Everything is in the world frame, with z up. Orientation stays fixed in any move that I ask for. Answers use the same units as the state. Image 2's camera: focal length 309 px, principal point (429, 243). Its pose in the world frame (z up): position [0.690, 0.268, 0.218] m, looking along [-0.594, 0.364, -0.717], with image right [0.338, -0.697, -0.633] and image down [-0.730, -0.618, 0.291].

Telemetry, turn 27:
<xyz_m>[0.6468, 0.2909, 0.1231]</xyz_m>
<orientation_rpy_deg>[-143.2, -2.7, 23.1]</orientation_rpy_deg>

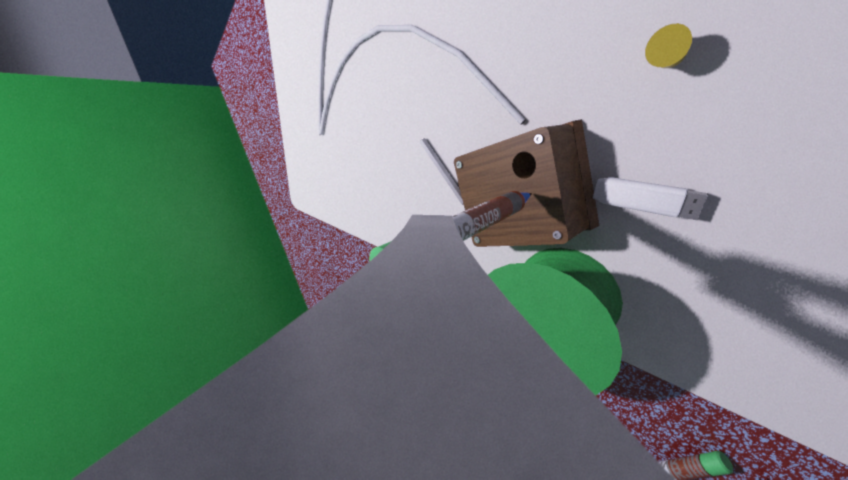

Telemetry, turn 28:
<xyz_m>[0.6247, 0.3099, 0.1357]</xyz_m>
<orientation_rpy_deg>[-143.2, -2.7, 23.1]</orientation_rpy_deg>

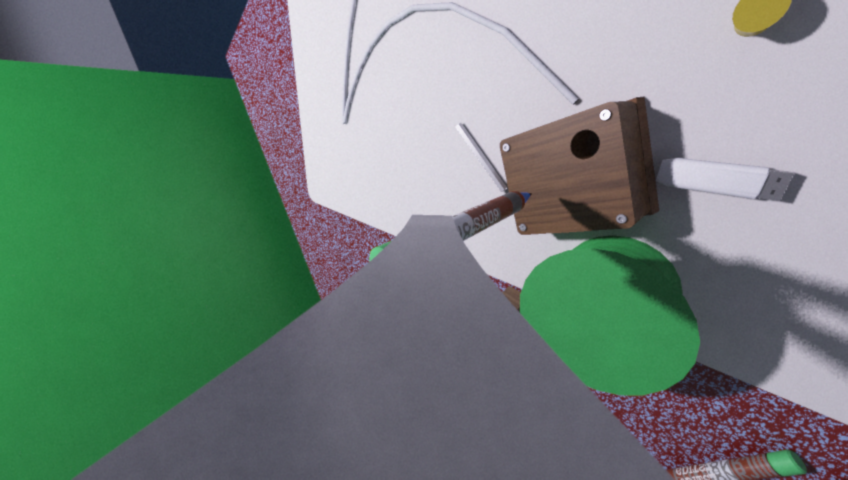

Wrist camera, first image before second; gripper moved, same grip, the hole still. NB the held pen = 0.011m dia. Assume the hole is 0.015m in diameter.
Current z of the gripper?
0.1357

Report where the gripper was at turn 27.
[0.6468, 0.2909, 0.1231]

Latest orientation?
[-143.2, -2.7, 23.1]

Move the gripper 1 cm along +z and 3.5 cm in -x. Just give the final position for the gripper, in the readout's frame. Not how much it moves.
[0.5897, 0.3099, 0.1457]
